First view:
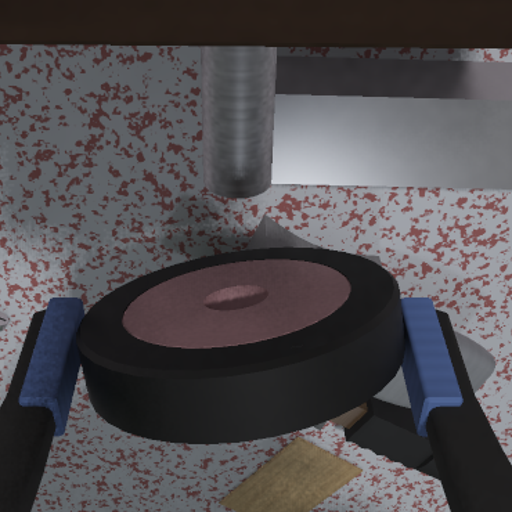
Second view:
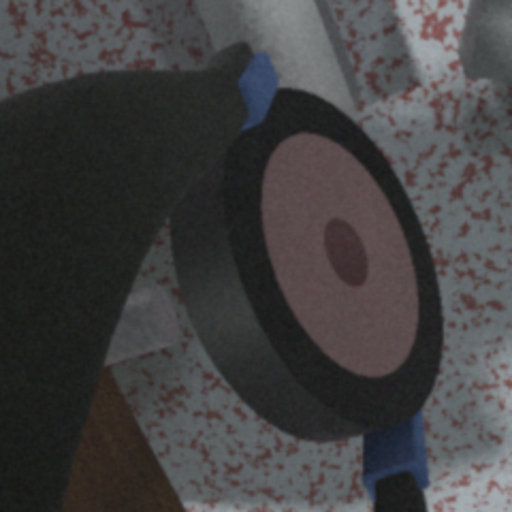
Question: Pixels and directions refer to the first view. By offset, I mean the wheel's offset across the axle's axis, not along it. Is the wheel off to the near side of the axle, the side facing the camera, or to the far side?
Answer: near
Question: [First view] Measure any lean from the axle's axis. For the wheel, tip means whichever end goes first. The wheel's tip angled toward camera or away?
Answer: away
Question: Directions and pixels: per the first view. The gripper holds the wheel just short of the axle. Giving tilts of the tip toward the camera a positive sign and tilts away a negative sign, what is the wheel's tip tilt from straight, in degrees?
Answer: -18.7°
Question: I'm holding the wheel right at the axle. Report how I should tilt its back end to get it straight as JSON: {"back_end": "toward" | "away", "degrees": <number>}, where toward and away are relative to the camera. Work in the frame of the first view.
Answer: {"back_end": "away", "degrees": 18.7}
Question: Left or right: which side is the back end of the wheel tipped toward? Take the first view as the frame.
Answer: Right
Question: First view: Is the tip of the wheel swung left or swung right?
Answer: It's swung left.
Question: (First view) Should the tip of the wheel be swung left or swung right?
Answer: It should be swung right.
